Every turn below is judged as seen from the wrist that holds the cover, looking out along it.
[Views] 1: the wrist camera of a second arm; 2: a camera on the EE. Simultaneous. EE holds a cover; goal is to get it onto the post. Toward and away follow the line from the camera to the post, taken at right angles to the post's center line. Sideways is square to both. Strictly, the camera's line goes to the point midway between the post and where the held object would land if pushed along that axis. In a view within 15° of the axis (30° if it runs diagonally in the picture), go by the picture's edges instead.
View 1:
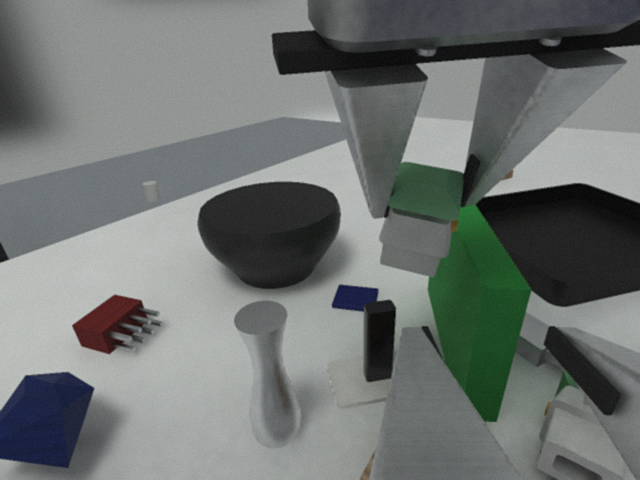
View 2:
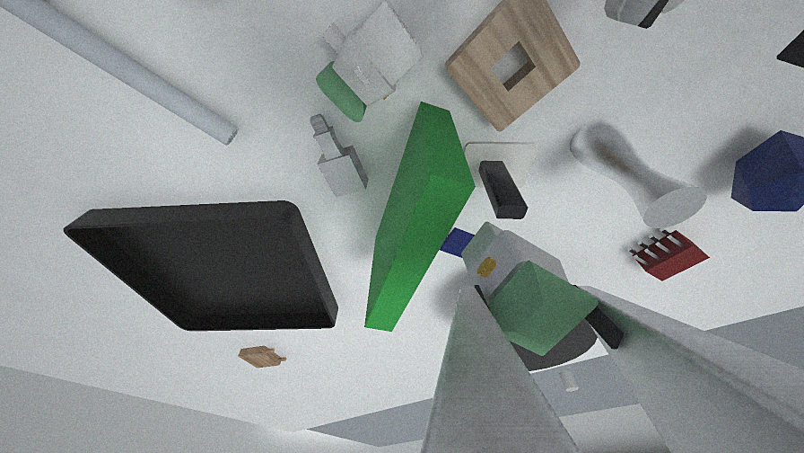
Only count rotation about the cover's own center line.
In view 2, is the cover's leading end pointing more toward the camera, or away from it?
Away
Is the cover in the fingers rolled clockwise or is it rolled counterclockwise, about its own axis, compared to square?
Clockwise
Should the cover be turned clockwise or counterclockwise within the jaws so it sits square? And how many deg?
Counterclockwise, 30°
